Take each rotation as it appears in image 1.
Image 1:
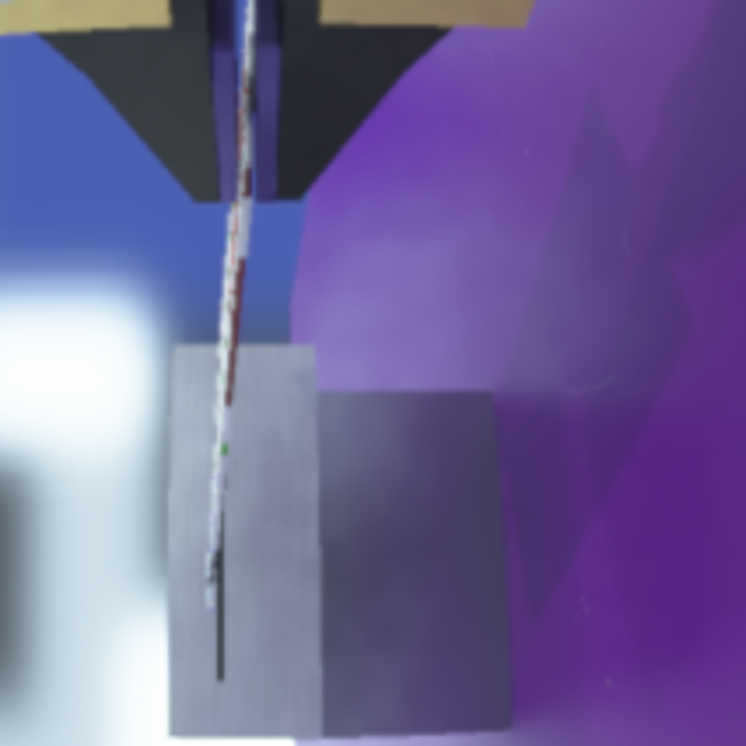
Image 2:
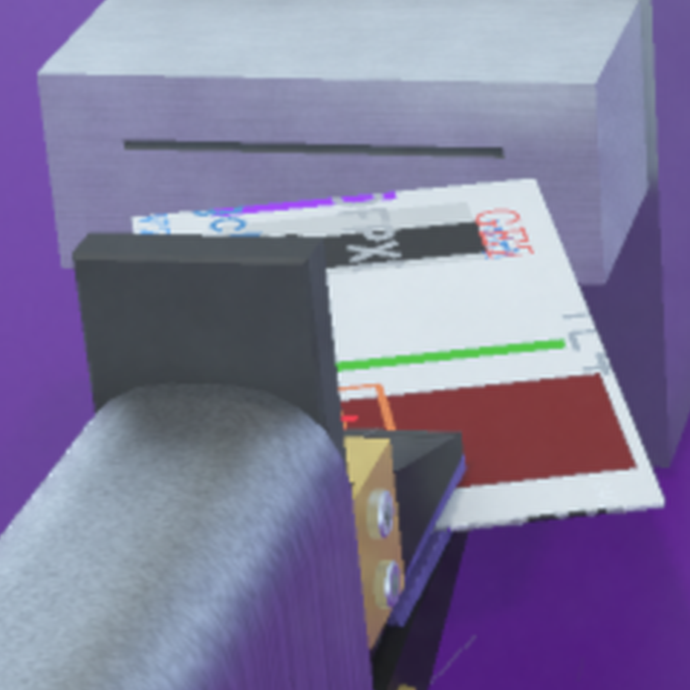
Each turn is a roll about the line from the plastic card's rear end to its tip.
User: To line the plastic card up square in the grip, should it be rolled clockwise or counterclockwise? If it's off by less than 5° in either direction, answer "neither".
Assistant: neither
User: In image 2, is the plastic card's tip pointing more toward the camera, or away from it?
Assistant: Away
